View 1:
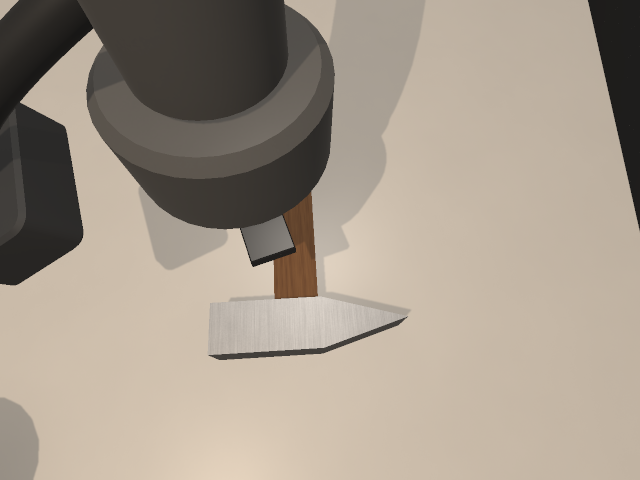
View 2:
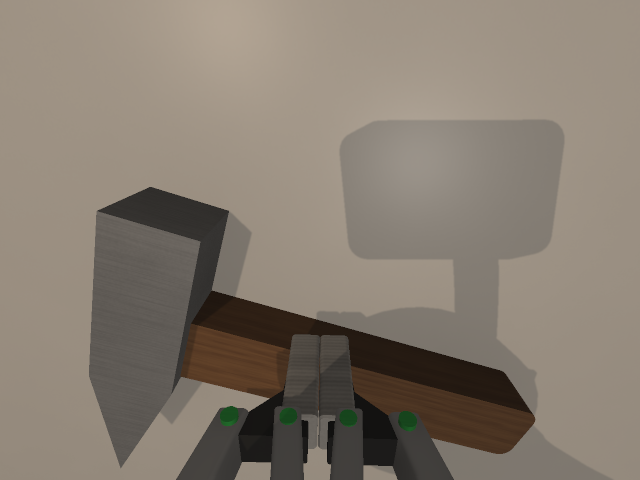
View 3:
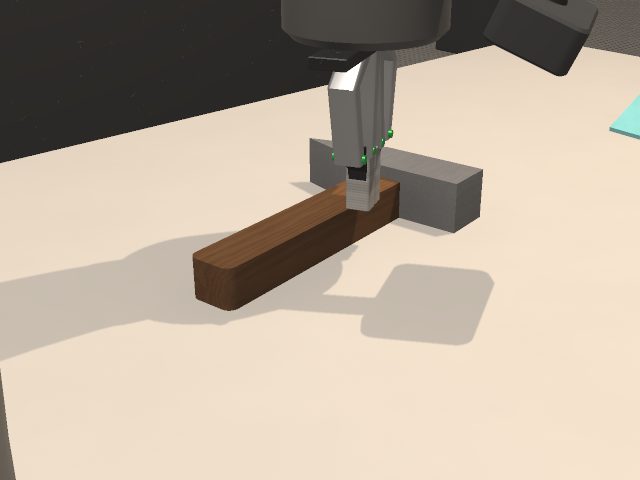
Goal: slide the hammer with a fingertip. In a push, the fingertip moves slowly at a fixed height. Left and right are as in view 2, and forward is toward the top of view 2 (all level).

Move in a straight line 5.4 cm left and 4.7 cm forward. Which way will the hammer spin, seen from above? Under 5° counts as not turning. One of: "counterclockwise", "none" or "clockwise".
counterclockwise

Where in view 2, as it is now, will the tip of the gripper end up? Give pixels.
(144, 225)

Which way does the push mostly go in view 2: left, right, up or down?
left

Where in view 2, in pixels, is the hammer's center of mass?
(173, 324)
